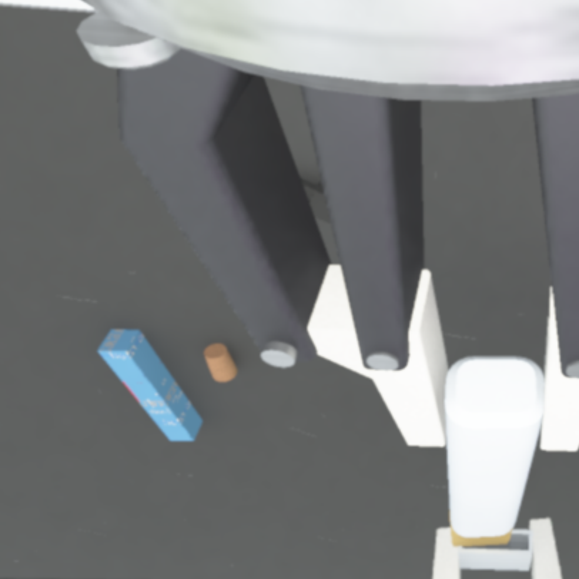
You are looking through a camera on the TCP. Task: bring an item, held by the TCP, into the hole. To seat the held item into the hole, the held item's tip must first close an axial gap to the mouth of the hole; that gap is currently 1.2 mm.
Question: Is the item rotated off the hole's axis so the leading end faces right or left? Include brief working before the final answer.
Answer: Leading end at [480, 544]
50 mm back along its center line: [485, 496]
If it were straight, that would be at [477, 494]
The difference has a component of 7.8 px right
At about 3.7 px/mm, that's 7.8 / 3.7 = 2.1 mm
Its tail end leans asin(2.1 / 50) = 2° that way, so its leading end points left
Answer: Left
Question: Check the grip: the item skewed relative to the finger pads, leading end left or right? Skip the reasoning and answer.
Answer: Left
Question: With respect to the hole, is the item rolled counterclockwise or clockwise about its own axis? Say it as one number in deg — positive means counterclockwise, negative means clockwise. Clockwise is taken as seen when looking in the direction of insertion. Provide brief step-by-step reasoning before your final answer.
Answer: Across its leading end, its midline runs from [453, 545] to [506, 542]
Matched to the hole, that would run from [453, 542] to [506, 545]
So it's rolled about 5° counterclockwise
Answer: +5
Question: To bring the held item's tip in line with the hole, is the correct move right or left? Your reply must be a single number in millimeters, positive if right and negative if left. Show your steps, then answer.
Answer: Leading end at [480, 544], hole at [496, 541]
Gap along the axis ≈ 1.2 mm
Pushed straight in, it lands at [480, 545]
Its miss has a component of 15.4 px left
Scale that way ≈ 2.92 px/mm
Offset = 15.4 / 2.92 = 5.3 mm
Answer: +5.3
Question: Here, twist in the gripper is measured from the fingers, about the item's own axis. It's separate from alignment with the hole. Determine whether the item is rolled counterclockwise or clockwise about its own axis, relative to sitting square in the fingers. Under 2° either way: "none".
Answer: Counterclockwise
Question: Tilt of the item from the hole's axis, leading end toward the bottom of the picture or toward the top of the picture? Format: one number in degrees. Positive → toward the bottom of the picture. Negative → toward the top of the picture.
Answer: -1
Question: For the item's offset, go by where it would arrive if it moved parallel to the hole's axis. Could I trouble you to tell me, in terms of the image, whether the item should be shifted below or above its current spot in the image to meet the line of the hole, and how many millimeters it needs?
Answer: Above, 1.4 mm
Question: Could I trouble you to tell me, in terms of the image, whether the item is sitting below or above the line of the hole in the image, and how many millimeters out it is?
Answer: Below, 1.4 mm
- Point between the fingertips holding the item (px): [495, 420]
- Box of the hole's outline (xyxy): [461, 531, 529, 550]
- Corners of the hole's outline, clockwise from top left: [463, 531], [529, 533], [528, 550], [461, 548]
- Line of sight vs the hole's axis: 15°
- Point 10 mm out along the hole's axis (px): [496, 532]
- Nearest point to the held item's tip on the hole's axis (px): [496, 540]
